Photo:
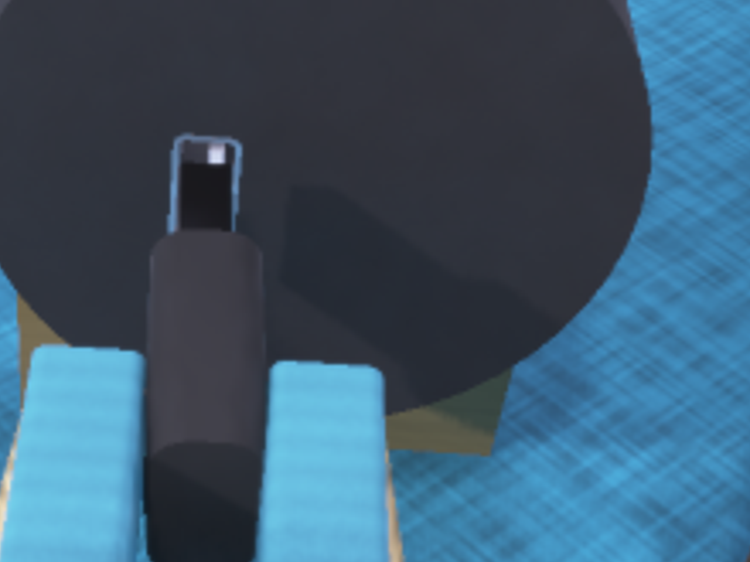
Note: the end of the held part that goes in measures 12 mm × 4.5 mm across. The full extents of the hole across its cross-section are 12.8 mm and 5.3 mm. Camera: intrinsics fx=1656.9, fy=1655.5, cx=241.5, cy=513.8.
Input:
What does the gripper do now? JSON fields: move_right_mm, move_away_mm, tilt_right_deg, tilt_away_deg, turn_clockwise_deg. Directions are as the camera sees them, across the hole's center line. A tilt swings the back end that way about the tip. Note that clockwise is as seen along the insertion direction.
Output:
{"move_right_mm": -0.1, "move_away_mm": 3.8, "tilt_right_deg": -3, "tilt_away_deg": 0, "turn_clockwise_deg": 1}

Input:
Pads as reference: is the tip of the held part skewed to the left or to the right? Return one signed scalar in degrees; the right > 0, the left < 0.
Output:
-3

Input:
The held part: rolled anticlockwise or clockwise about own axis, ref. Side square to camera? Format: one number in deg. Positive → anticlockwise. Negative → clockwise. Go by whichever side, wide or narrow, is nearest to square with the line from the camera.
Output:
-3

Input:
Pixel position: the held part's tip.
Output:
(203, 215)

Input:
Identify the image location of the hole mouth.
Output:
(204, 197)

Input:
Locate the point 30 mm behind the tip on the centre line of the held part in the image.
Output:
(203, 456)

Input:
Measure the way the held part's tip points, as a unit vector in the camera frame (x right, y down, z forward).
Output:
[-0.01, -0.75, 0.66]

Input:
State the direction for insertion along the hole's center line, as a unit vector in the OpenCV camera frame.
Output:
[0.03, -0.74, 0.67]

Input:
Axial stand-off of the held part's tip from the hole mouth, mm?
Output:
8 mm

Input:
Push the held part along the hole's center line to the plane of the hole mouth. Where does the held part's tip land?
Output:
(207, 164)

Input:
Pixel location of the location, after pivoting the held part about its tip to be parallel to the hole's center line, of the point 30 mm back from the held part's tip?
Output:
(186, 454)

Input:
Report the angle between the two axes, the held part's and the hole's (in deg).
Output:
3 degrees
